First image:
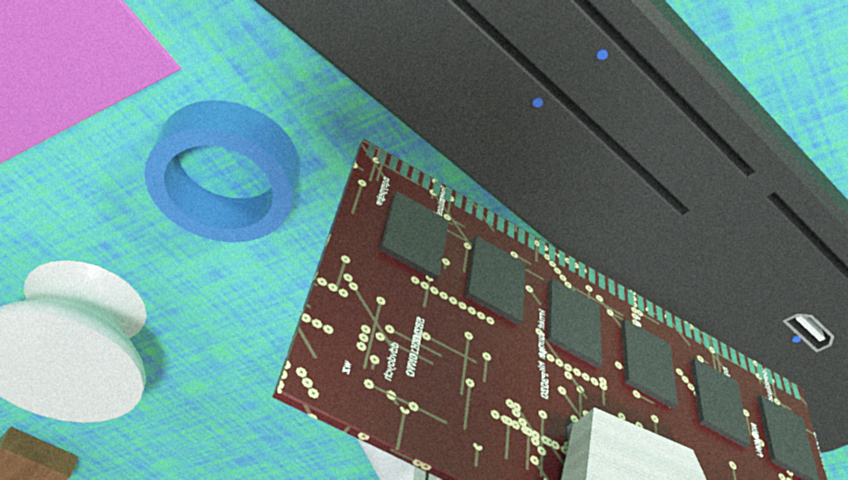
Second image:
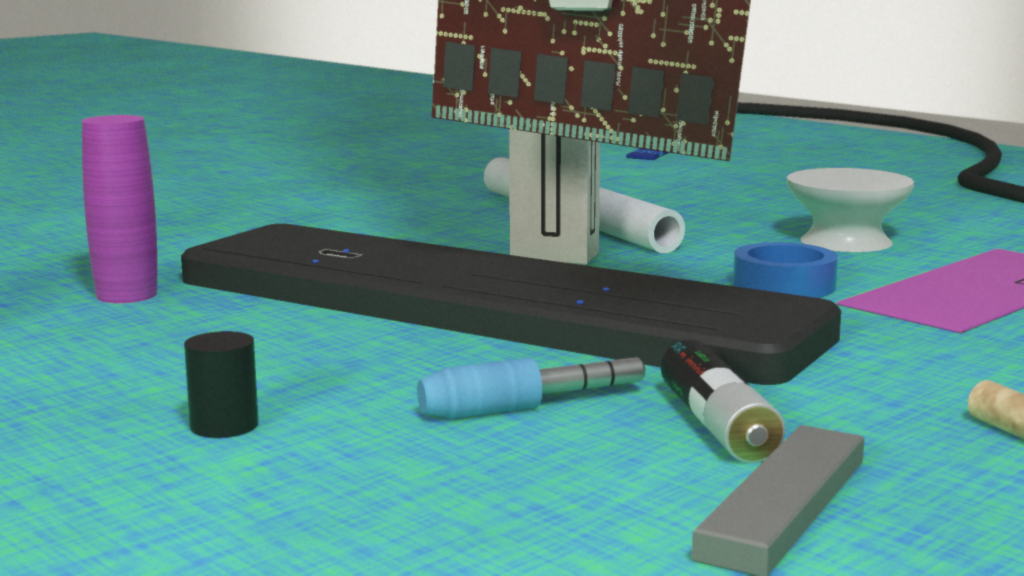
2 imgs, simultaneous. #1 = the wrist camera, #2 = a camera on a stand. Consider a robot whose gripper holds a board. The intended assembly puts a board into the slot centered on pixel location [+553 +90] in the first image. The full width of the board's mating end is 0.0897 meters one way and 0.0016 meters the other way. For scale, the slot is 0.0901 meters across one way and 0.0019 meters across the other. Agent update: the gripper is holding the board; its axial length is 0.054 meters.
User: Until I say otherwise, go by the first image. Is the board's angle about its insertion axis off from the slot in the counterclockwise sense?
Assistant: Yes.
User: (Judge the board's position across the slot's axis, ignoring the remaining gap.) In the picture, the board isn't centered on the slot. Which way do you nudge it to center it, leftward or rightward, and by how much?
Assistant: Leftward, 5.0 mm
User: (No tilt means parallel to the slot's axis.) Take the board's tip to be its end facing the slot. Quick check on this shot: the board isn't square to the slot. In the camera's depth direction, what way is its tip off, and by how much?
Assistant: Away from the camera, 6.9°
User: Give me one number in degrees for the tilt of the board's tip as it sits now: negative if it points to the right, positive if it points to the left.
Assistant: -2.0°
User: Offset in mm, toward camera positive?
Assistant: -6.1 mm
